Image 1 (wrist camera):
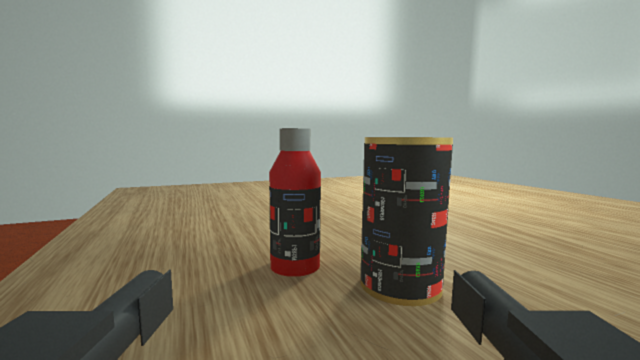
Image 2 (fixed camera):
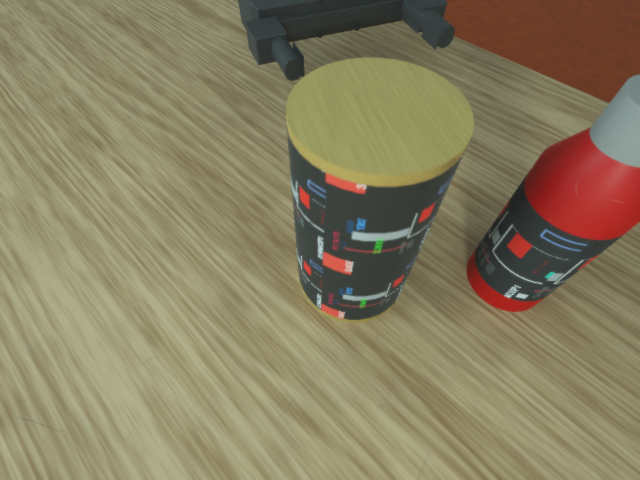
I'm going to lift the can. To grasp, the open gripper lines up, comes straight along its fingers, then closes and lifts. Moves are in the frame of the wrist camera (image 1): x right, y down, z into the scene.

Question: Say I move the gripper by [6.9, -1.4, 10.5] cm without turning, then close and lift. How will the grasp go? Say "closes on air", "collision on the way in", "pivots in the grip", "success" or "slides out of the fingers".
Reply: slides out of the fingers

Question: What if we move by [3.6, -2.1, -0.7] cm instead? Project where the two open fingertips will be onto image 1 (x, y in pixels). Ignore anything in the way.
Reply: [262, 238] and [559, 239]

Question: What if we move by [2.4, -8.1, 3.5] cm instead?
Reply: [254, 100] and [469, 103]

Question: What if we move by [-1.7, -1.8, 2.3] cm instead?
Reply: [159, 233] and [394, 234]
